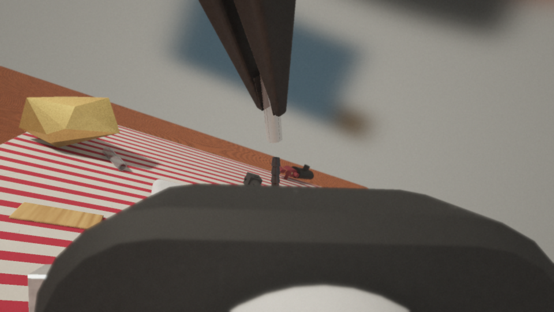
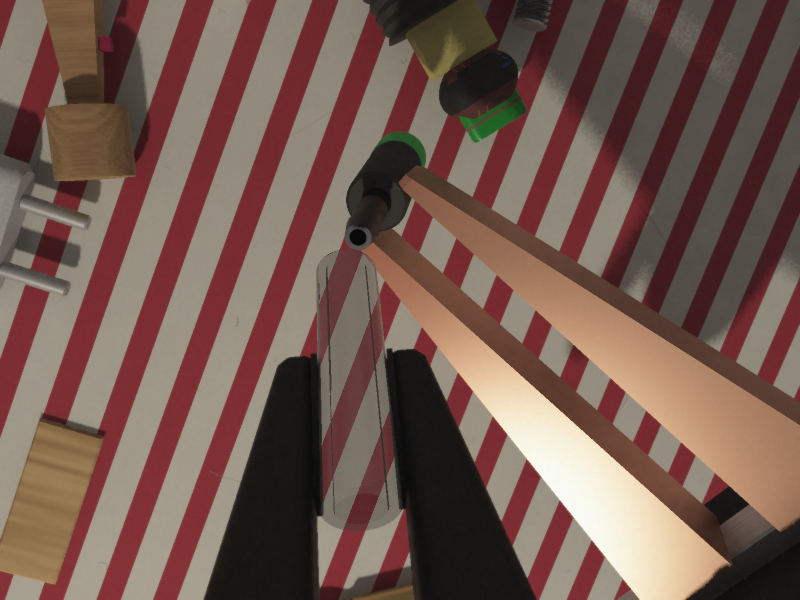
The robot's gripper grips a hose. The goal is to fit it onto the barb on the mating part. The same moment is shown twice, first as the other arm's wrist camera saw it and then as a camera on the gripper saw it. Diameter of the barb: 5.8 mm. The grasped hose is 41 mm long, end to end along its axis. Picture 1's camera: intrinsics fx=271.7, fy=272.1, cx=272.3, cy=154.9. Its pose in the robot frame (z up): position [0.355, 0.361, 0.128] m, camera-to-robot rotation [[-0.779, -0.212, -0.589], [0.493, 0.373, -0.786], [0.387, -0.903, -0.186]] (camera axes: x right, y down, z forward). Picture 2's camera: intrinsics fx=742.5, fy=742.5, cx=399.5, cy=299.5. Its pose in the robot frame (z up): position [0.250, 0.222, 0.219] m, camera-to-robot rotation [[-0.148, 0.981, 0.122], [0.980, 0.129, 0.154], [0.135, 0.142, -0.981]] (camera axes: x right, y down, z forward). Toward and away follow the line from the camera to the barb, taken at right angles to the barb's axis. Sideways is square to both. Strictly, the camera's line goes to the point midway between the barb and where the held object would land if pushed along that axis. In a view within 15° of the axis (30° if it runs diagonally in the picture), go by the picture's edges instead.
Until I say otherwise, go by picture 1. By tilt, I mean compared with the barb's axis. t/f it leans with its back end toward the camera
true
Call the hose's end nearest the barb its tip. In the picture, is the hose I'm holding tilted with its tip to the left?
No
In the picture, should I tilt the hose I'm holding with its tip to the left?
Yes
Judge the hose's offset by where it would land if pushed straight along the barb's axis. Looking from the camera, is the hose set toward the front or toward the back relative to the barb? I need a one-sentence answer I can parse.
It is set toward the front.
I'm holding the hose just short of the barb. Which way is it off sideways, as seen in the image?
Left.
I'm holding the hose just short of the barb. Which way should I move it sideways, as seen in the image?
Right.
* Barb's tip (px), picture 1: [276, 157]
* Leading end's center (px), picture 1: [274, 139]
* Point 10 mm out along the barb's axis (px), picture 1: [276, 141]
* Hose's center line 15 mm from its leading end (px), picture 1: [272, 116]
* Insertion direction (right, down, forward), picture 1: [-0.03, 0.98, 0.19]
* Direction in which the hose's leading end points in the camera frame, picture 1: [0.08, 0.84, 0.54]
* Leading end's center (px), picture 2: [346, 271]
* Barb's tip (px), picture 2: [358, 237]
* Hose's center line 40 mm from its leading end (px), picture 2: [361, 500]
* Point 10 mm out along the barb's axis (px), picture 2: [346, 258]
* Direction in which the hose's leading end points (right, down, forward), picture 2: [-0.09, -0.67, 0.73]
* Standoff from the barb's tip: 11.3 mm
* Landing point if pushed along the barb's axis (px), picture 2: [358, 246]
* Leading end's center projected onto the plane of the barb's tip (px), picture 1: [274, 158]
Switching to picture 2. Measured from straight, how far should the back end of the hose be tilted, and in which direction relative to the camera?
12.0°, toward the camera
